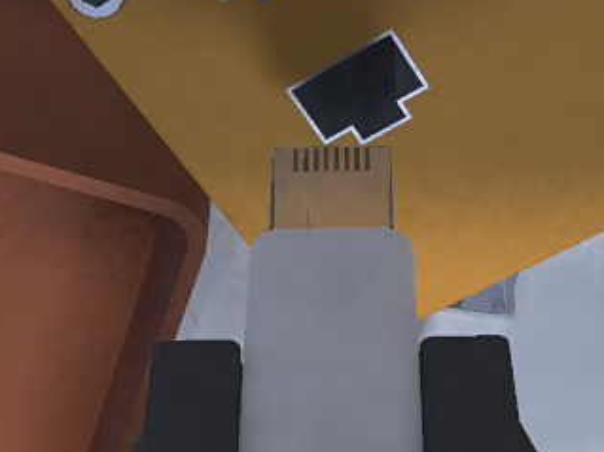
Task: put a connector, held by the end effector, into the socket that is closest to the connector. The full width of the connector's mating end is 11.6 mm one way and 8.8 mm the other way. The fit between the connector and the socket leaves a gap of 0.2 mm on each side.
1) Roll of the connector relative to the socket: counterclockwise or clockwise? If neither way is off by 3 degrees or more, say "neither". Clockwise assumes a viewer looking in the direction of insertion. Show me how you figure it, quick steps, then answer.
Across its tip, its midline runs from x=273, y=172 to x=389, y=171
Matched to the socket, that would run from x=283, y=196 to x=381, y=146
So it's rolled about 31° clockwise
Answer: clockwise
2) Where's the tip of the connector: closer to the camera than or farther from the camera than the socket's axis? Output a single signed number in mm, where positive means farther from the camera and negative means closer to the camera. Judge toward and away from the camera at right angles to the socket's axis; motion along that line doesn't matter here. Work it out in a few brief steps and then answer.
Tip at x=331, y=172, socket at x=357, y=88
Gap along the axis ≈ 11.7 mm
Pushed straight in, it lands at x=331, y=109
Its miss has a component of 20.9 px farther from the camera
Scale that way ≈ 8.5 px/mm
Offset = 20.9 / 8.5 = 2.5 mm
Answer: 2.5
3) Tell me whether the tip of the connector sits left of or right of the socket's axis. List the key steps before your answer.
Tip at x=331, y=172, socket at x=357, y=88
Gap along the axis ≈ 11.7 mm
Pushed straight in, it lands at x=331, y=109
Its miss has a component of 25.6 px left
Scale that way ≈ 9.54 px/mm
Offset = 25.6 / 9.54 = 2.7 mm
Answer: left
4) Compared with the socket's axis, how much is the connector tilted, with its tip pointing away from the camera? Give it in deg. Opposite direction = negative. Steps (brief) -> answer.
If it were straight, the connector would be seen about 33° from end-on
It's seen about 38° from end-on
Its tail end leans 38 - 33 = 5° farther from the camera, so its tip points closer to the camera
Answer: -5
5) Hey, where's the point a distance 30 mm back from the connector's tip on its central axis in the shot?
x=331, y=388
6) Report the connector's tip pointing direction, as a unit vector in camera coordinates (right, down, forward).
[0.03, -0.78, 0.62]
